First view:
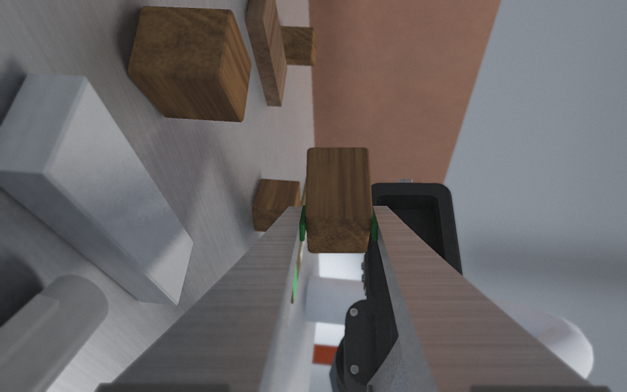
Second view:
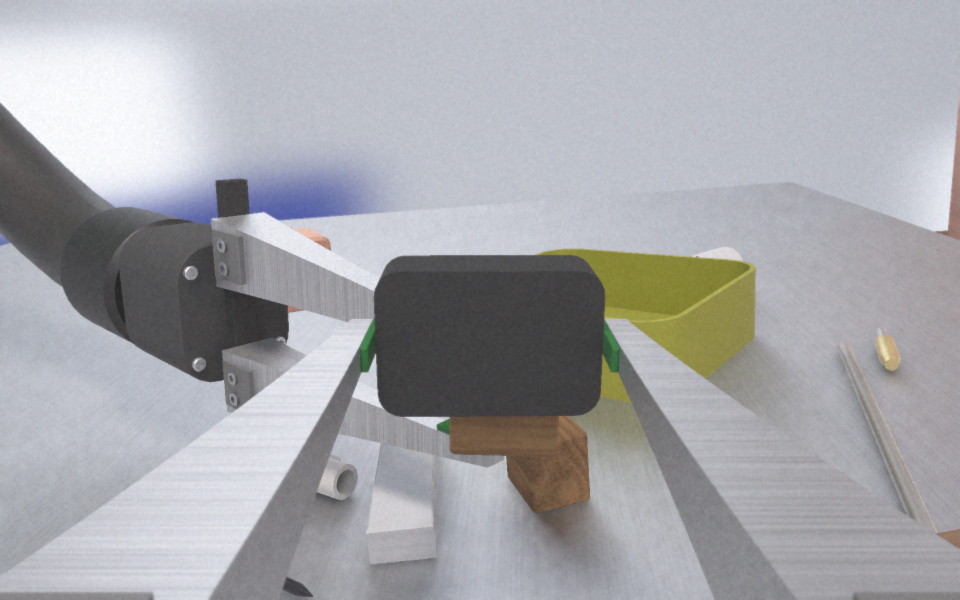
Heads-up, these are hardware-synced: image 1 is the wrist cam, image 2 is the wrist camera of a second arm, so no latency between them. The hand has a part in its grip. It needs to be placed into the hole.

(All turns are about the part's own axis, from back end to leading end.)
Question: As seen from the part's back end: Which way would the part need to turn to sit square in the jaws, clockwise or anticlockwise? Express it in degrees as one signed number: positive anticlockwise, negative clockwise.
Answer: 0
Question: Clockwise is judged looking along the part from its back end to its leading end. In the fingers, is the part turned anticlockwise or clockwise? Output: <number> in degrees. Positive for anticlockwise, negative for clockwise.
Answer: 0
